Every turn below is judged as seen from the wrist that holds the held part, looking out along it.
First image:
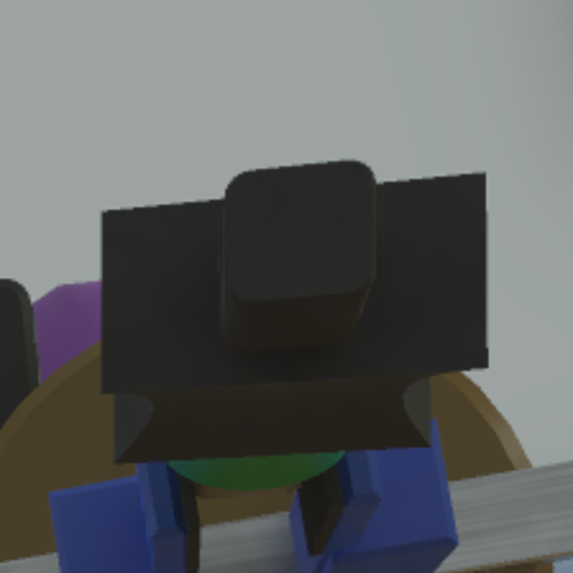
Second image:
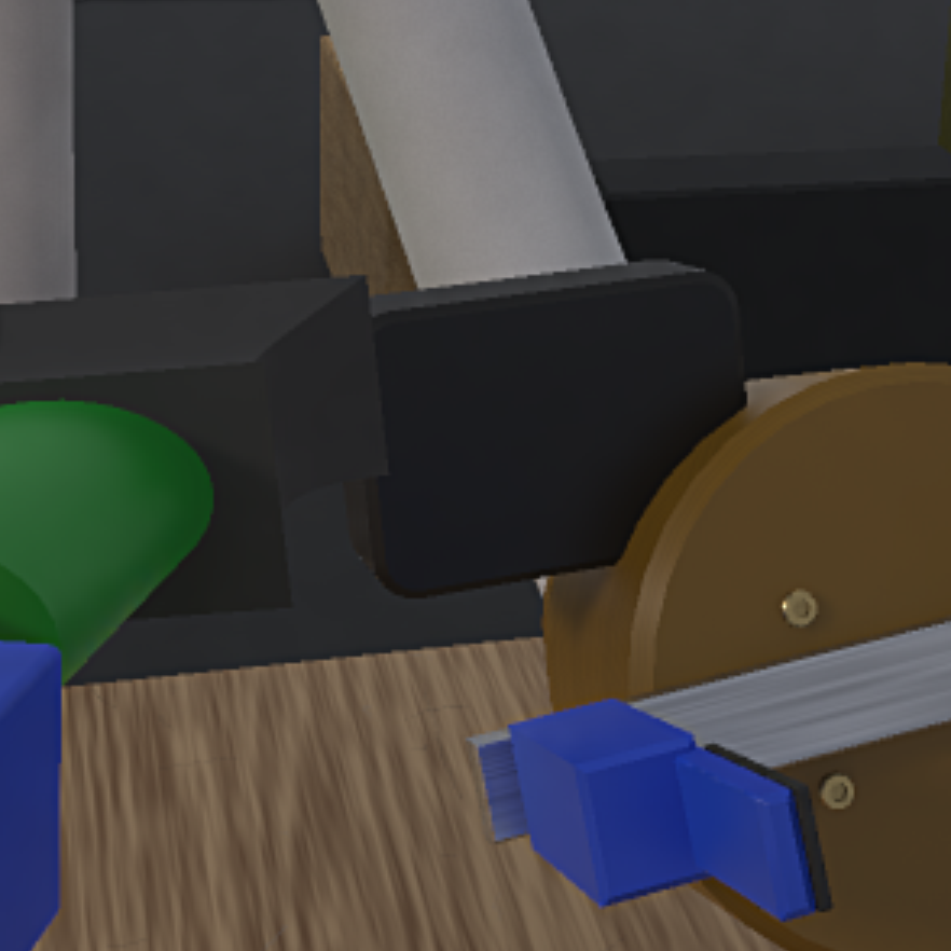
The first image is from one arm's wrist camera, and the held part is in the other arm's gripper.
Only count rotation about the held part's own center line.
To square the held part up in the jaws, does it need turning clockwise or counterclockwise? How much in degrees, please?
clockwise, 8°
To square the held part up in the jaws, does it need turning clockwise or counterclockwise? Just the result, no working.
clockwise
